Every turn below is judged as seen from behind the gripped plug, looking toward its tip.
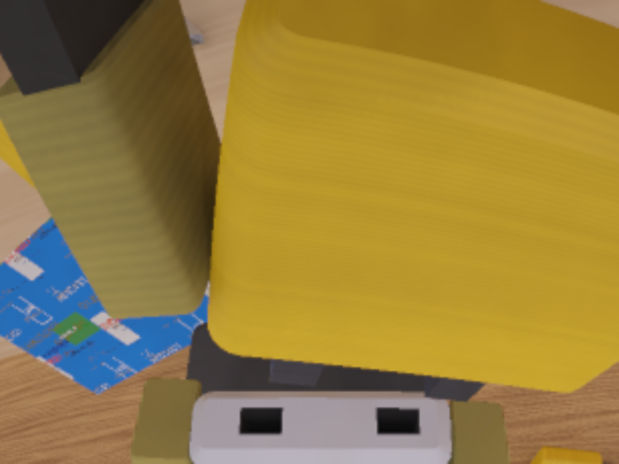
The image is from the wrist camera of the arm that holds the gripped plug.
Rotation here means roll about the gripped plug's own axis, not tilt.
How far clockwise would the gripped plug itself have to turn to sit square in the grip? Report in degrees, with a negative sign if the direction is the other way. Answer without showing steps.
3
